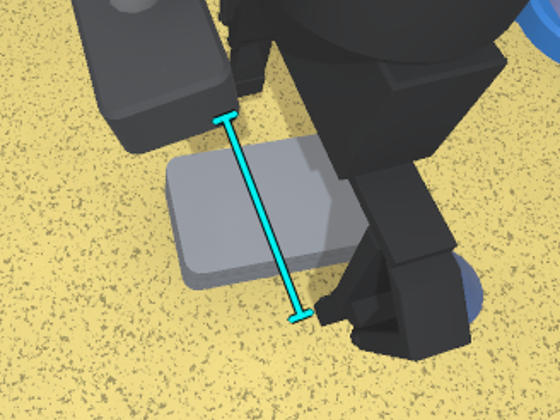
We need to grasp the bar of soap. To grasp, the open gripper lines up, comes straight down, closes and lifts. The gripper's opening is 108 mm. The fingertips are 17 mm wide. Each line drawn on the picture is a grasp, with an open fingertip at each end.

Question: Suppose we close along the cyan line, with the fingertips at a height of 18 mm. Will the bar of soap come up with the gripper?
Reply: Yes.
